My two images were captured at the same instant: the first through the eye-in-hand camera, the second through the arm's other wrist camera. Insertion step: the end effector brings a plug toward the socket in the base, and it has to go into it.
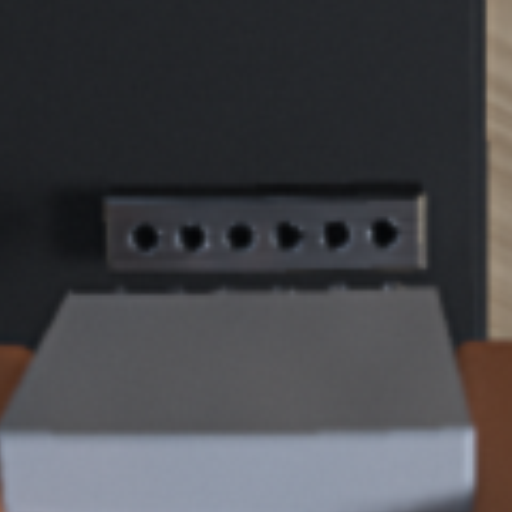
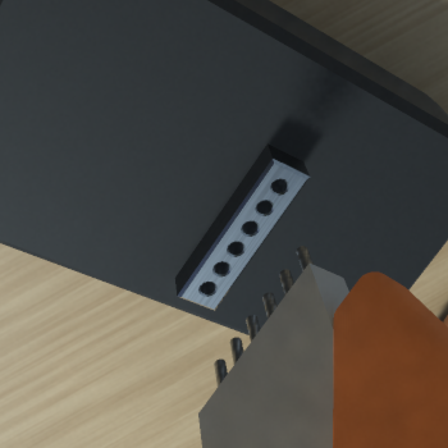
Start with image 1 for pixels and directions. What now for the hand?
It's lined up and straight, so slide it straight in.
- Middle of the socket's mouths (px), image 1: [264, 237]
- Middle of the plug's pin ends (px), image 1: [256, 295]
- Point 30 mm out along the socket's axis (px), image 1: [243, 383]
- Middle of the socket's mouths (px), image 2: [243, 239]
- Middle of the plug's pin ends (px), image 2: [260, 308]
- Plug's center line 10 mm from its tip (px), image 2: [275, 370]
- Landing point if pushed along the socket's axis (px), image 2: [242, 239]
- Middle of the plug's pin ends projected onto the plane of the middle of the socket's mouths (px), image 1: [264, 237]
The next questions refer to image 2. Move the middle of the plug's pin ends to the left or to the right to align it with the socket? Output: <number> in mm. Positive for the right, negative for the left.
0.1
